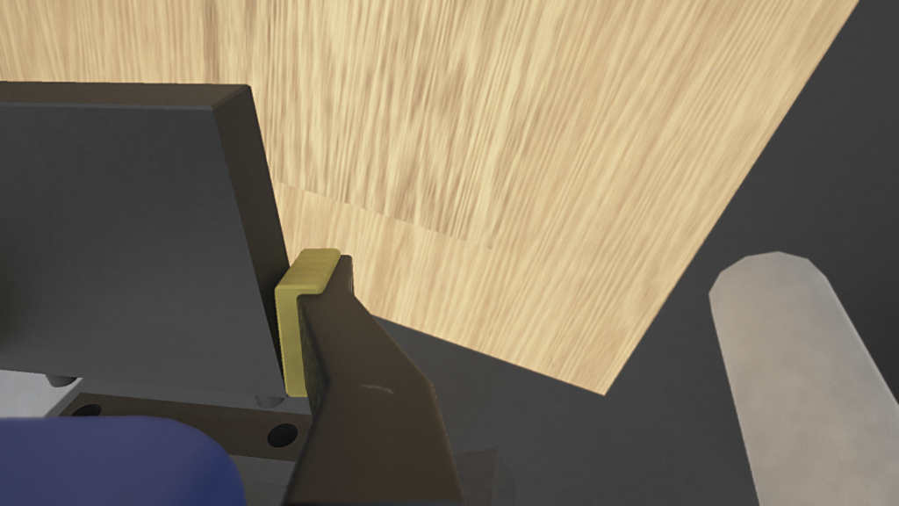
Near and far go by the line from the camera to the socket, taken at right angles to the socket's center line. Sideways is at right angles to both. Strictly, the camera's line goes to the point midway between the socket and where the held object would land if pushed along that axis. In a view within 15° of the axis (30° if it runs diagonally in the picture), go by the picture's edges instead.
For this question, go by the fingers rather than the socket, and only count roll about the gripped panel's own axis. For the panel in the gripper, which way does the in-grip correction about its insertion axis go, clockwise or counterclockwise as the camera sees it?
counterclockwise
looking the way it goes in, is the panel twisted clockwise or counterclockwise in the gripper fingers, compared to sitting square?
clockwise
